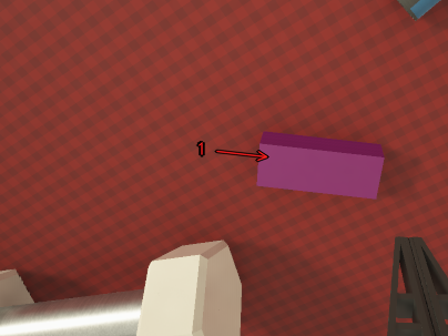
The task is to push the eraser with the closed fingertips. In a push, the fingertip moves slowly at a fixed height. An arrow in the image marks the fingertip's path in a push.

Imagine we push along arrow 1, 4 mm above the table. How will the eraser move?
It slides along with almost no turn.
